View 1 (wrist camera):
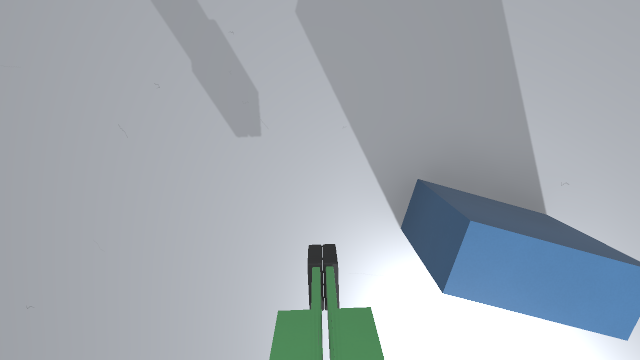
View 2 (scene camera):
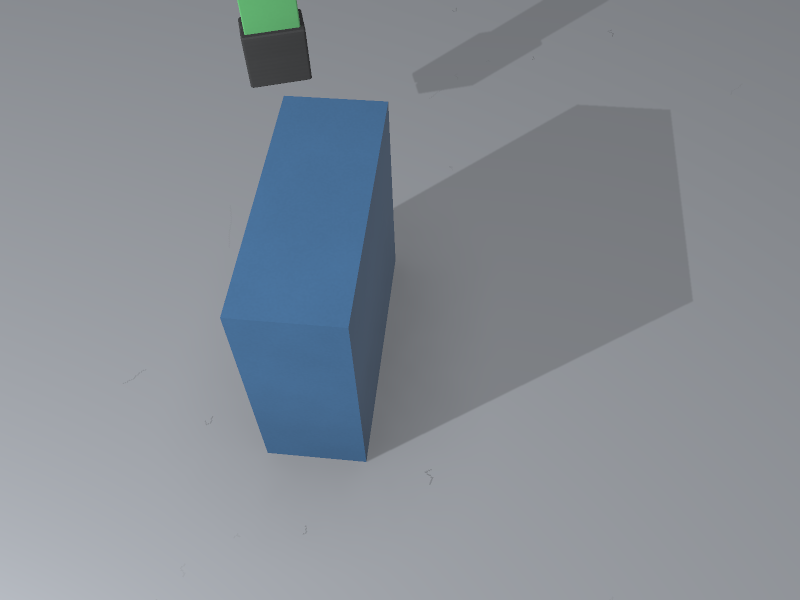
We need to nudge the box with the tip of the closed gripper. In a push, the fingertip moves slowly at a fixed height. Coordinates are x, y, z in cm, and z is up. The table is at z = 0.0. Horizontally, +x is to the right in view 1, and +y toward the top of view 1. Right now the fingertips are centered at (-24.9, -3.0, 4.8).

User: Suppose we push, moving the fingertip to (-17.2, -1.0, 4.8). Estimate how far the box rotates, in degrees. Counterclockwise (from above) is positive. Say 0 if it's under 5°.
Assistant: -8

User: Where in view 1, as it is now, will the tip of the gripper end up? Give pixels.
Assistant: (483, 226)
